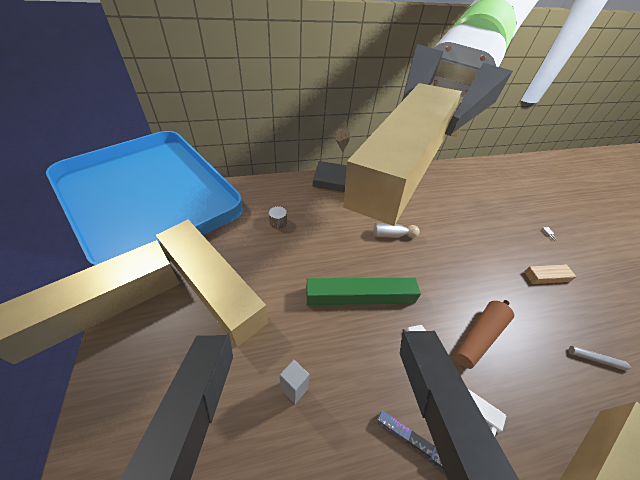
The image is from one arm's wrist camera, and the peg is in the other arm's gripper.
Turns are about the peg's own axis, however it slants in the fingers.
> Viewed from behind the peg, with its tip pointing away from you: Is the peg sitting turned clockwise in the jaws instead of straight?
Yes
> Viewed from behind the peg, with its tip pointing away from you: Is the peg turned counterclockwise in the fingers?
No
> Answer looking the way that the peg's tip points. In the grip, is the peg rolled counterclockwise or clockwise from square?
Clockwise
